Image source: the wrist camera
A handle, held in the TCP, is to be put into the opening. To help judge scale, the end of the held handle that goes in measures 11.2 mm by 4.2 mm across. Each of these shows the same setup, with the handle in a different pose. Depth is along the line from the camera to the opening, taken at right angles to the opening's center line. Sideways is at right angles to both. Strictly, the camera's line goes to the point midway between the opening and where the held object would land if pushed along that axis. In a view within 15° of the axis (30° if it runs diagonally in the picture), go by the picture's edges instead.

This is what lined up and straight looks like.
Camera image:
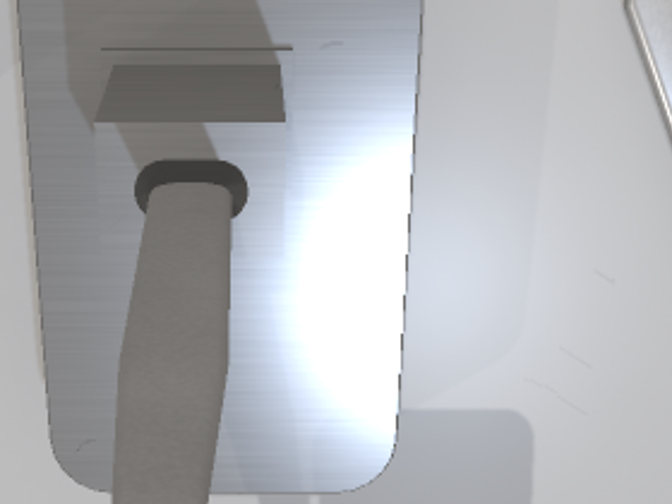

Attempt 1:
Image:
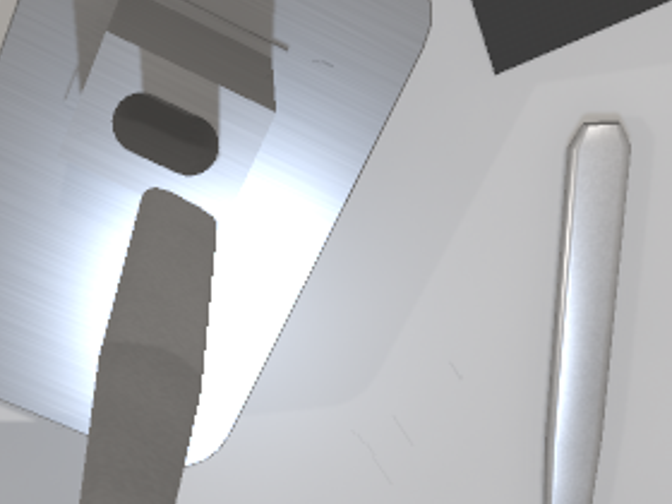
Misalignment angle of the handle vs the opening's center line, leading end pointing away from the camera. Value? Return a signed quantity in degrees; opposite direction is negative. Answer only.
1

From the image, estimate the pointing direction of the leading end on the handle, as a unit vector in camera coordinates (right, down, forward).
[0.01, -0.52, 0.86]

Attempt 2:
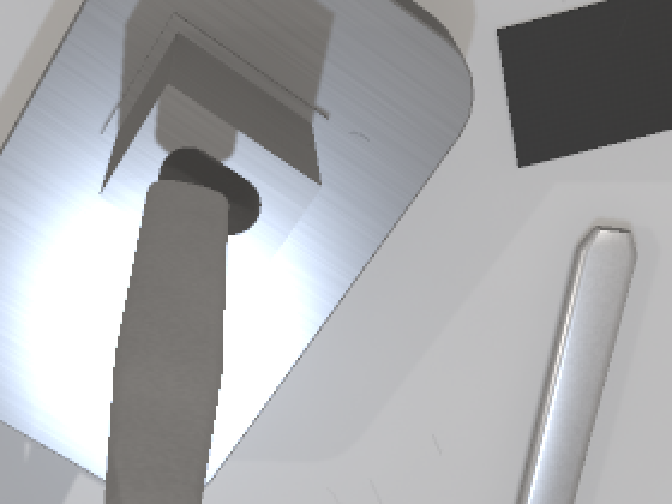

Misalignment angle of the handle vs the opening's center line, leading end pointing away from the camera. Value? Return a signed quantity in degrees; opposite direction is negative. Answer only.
0

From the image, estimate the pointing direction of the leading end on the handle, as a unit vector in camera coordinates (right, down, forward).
[0.00, -0.53, 0.85]

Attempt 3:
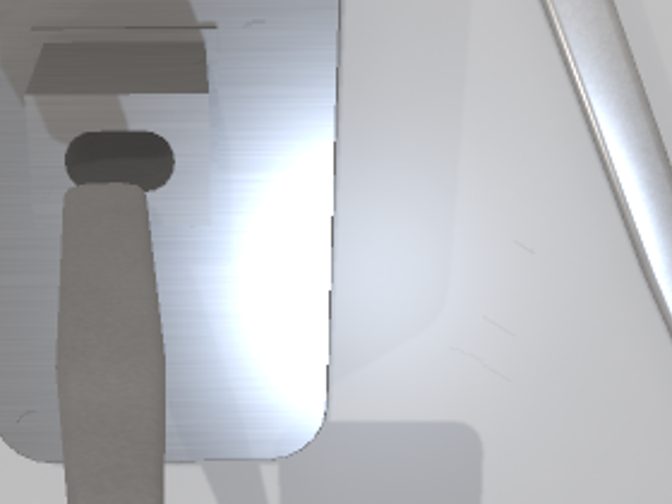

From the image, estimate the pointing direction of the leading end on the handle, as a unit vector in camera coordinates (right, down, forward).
[-0.09, -0.53, 0.84]

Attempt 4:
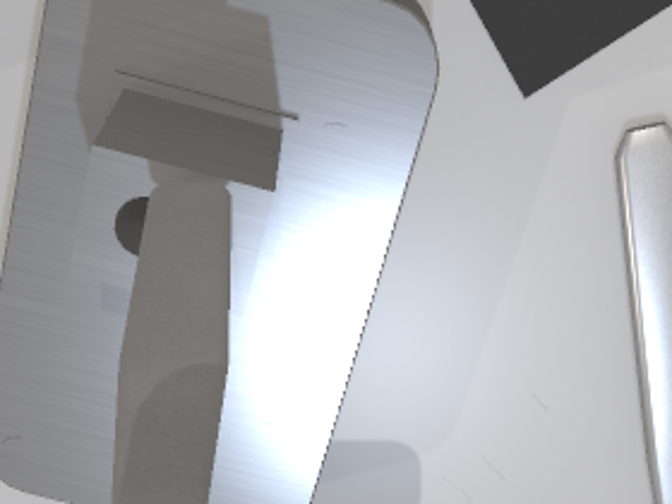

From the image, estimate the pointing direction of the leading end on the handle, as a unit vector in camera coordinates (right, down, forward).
[0.00, -0.53, 0.85]

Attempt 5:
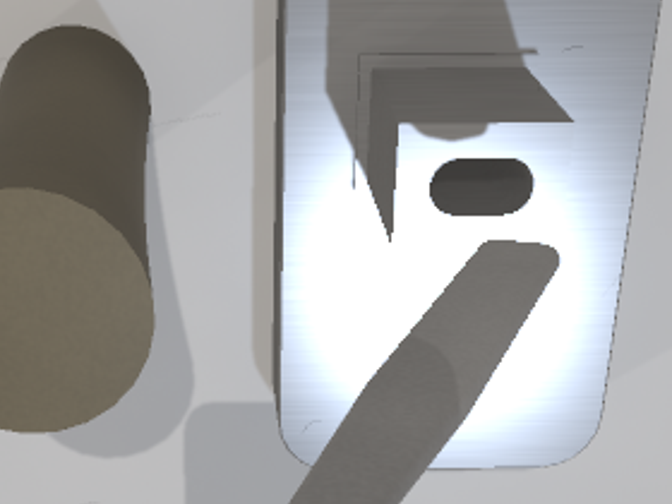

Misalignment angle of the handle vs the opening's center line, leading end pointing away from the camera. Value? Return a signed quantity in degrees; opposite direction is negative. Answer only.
16

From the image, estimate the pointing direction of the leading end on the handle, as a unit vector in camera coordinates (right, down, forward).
[0.33, -0.45, 0.83]

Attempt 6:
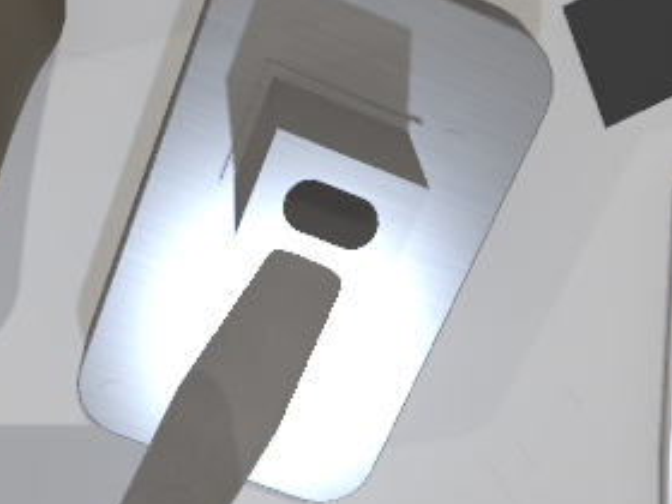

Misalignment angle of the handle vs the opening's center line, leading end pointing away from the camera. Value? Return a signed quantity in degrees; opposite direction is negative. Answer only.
7

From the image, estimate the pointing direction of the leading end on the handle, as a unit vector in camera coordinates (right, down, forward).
[0.17, -0.44, 0.88]

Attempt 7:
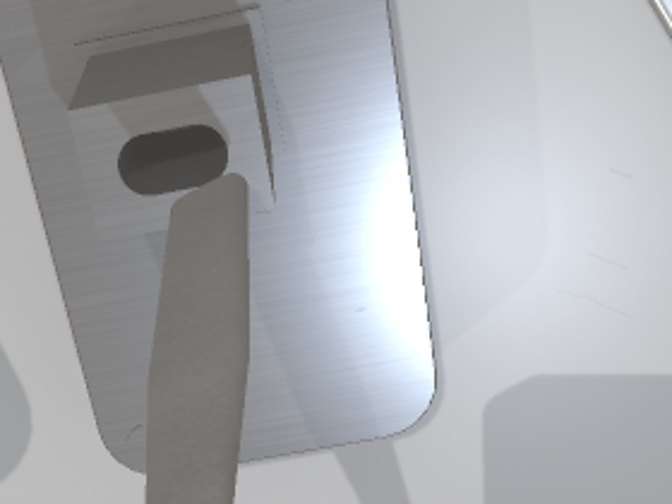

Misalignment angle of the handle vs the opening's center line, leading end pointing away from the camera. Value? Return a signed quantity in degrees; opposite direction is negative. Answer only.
0

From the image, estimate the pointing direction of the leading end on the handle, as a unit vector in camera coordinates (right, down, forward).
[0.00, -0.53, 0.85]
